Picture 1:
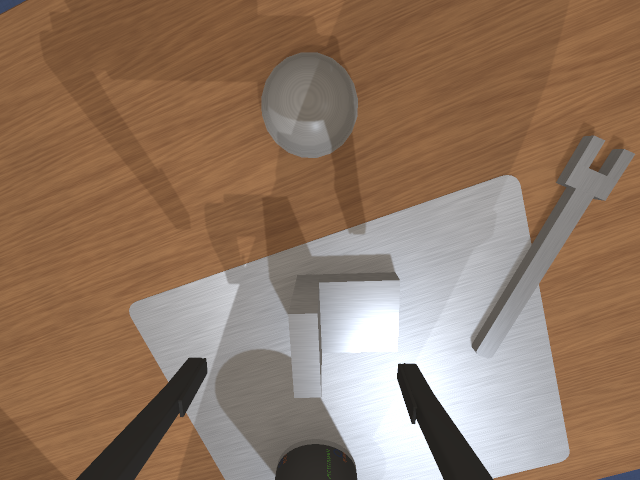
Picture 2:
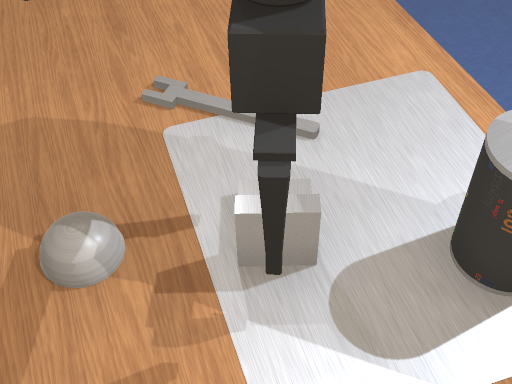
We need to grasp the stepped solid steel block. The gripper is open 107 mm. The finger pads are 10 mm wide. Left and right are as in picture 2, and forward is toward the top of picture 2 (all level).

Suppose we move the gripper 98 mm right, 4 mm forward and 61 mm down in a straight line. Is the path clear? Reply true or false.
true
